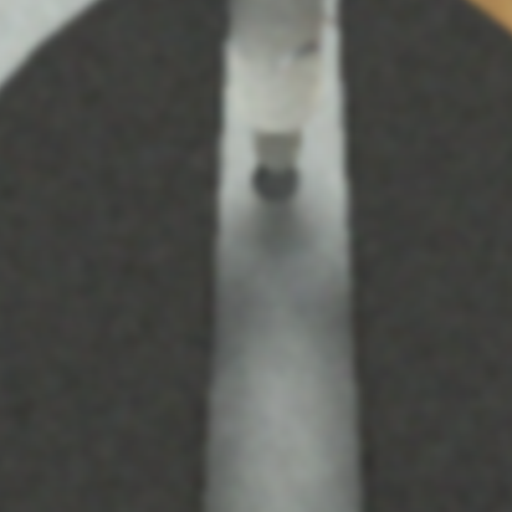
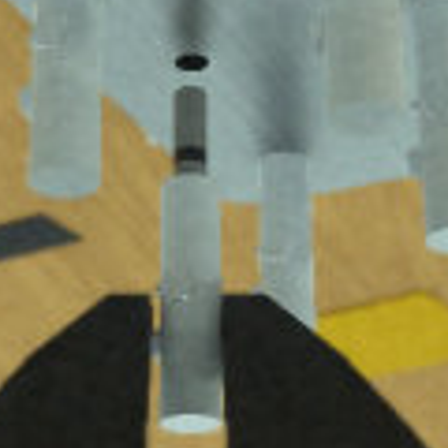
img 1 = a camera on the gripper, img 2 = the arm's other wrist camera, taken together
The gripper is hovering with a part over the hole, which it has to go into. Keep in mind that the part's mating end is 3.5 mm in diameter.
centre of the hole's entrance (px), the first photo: (275, 179)
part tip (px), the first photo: (277, 149)
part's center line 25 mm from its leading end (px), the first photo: (276, 11)
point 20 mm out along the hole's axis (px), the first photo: (274, 77)
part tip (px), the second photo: (190, 93)
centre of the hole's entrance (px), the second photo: (191, 62)
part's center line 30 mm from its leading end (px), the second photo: (190, 356)
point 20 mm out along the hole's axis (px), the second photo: (192, 232)
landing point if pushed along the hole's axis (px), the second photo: (190, 68)
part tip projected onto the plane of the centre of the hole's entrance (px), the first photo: (277, 164)

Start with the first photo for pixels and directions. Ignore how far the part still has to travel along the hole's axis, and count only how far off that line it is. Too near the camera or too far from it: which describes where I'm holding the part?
Too far from it.

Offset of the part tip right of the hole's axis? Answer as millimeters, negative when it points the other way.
+0.1

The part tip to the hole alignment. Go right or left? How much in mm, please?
left, 0.1 mm

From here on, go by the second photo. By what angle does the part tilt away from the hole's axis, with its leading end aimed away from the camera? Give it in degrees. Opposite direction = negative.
-0.2
